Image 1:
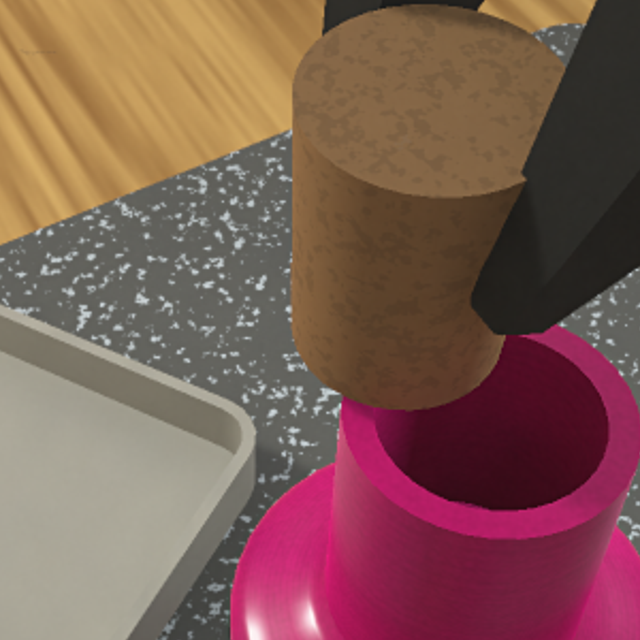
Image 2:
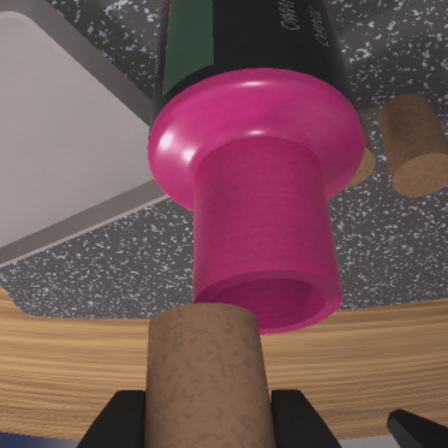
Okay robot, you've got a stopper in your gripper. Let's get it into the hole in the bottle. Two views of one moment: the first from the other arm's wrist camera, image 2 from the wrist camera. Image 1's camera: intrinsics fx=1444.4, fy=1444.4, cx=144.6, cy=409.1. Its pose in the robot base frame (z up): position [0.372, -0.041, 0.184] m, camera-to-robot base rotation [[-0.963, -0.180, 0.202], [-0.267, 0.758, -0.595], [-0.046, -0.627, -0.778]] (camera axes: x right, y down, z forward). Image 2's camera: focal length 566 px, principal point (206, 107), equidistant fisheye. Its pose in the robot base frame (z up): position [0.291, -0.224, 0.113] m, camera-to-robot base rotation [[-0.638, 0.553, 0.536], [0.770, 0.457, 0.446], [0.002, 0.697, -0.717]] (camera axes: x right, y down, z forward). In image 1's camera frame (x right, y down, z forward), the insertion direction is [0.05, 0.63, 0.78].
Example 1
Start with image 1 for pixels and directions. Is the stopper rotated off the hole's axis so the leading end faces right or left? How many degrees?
left, 1 deg
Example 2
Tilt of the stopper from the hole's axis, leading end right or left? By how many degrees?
left, 1 deg
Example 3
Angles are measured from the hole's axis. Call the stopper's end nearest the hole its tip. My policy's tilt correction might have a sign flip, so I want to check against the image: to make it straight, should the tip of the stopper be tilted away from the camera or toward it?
The tip should be tilted toward the camera.
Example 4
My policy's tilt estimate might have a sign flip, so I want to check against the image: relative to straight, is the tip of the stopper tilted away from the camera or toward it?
The tip is tilted away from the camera.
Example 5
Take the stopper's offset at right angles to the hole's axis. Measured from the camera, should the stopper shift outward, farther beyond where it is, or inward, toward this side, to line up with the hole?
Inward
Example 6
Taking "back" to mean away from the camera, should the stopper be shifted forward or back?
forward
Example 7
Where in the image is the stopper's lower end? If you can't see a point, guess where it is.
(396, 325)
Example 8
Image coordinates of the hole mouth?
(489, 415)
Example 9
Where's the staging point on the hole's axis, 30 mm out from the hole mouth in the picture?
(535, 212)
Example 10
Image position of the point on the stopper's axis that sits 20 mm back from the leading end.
(417, 199)
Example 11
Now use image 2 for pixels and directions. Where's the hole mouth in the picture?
(268, 306)
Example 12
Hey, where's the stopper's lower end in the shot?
(203, 325)
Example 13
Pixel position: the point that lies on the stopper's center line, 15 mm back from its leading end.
(206, 391)
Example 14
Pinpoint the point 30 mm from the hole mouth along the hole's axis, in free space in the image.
(276, 442)
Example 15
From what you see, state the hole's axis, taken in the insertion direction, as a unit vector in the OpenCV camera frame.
[0.00, -0.70, 0.72]
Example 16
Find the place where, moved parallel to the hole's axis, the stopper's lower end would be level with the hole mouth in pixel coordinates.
(203, 314)
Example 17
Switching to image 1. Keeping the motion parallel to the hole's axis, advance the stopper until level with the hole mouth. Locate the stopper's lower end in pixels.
(394, 342)
